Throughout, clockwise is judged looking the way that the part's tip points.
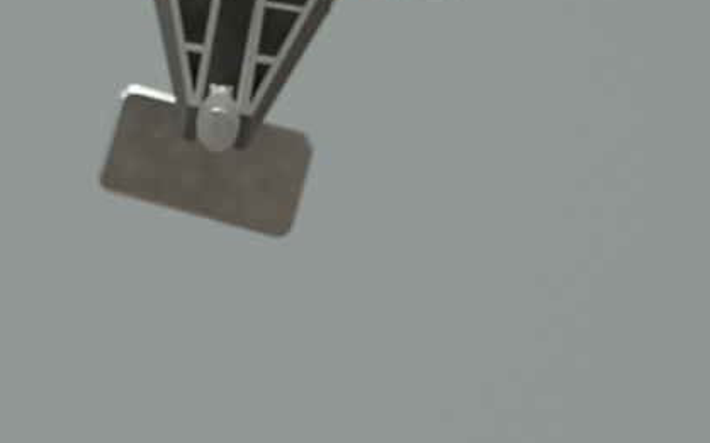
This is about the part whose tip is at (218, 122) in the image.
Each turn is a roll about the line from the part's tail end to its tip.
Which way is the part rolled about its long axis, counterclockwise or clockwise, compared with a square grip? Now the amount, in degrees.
Clockwise, 4°

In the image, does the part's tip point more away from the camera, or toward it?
Toward
